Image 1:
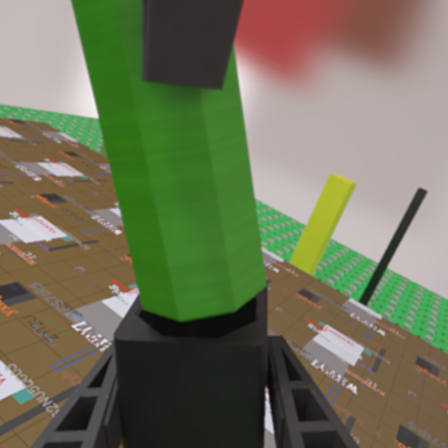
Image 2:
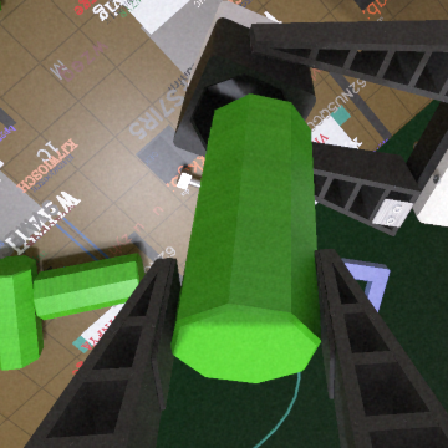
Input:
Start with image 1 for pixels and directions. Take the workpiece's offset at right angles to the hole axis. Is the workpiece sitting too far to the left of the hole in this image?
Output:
No
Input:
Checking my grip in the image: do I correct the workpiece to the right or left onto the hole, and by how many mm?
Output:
Left, 1.6 mm
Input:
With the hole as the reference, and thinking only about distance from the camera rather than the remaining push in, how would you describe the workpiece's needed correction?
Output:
Further from the camera
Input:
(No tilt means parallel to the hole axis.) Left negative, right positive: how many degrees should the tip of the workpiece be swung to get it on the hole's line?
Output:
-9°
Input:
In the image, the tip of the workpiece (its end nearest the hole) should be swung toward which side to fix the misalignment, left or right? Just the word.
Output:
left
